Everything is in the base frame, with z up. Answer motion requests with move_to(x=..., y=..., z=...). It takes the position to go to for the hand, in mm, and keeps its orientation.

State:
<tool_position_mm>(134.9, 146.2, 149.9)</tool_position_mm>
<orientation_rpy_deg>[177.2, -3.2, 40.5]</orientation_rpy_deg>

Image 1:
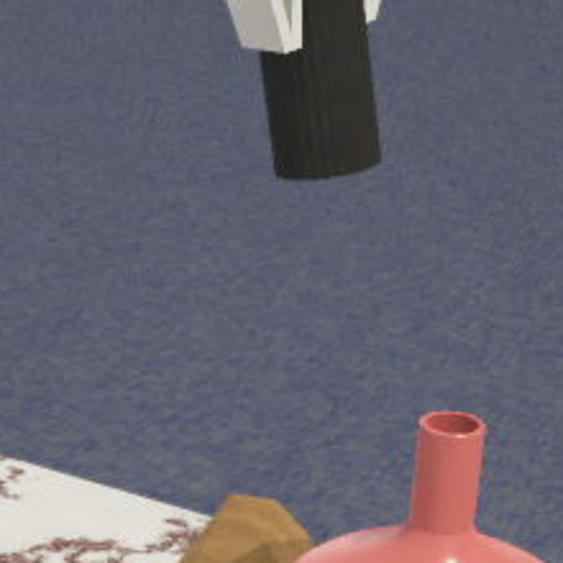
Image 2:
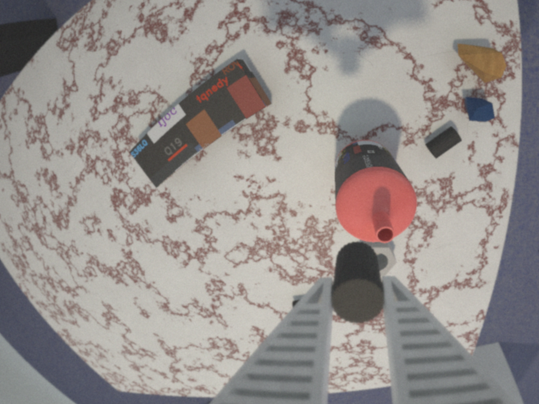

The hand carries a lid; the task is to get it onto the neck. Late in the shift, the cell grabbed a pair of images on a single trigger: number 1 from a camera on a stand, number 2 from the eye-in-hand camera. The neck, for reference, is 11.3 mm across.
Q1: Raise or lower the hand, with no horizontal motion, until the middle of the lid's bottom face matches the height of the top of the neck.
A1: move_to(x=134.9, y=146.2, z=104.4)
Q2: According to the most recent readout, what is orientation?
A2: [177.2, -3.2, 40.5]
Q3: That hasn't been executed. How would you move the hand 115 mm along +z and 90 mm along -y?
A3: move_to(x=134.9, y=56.2, z=264.9)
